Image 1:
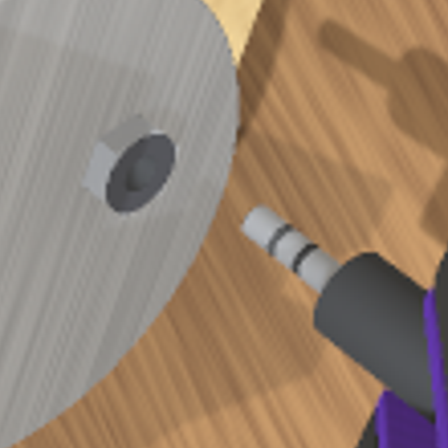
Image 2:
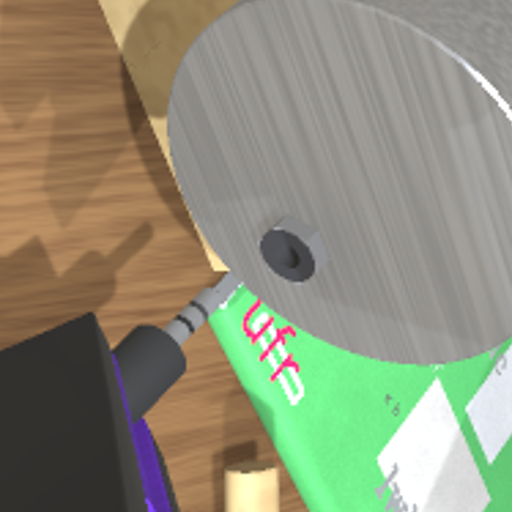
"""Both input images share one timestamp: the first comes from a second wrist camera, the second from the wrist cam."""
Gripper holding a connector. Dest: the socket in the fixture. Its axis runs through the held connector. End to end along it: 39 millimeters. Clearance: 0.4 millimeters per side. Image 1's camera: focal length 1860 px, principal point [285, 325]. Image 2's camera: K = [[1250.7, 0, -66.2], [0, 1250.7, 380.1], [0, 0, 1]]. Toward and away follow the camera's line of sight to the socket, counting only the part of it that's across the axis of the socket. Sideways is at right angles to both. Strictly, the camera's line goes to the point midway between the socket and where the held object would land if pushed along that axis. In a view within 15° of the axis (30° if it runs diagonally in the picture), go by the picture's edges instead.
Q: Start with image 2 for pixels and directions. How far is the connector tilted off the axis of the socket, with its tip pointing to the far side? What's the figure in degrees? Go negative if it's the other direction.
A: 2

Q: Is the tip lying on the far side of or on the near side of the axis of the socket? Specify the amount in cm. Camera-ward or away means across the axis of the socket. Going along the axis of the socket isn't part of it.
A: far side, 0.5 cm

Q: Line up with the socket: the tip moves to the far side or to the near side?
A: near side
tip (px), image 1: [252, 217]
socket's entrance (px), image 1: [140, 173]
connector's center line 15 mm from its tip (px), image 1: [356, 299]
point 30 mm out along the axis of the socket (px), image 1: [355, 338]
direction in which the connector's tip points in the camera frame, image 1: [-0.67, -0.55, 0.50]
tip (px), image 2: [213, 294]
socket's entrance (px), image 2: [287, 256]
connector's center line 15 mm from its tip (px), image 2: [154, 355]
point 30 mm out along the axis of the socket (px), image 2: [162, 379]
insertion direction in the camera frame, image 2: [0.68, -0.60, 0.41]
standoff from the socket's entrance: 1.0 cm
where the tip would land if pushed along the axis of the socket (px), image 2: [253, 256]
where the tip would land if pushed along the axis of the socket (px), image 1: [184, 166]

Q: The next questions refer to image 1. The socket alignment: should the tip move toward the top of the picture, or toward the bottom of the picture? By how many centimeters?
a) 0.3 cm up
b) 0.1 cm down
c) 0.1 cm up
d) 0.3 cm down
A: d
